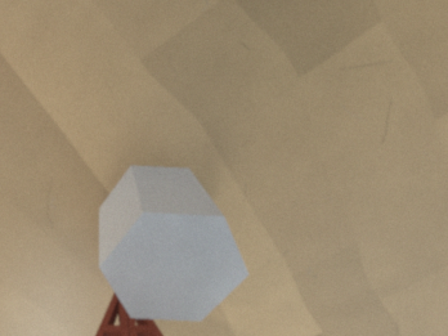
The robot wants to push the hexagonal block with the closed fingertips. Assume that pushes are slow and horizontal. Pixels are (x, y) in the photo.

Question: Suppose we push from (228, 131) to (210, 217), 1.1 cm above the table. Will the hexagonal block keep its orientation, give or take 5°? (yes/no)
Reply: no

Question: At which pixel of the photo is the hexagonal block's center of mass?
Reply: (162, 236)
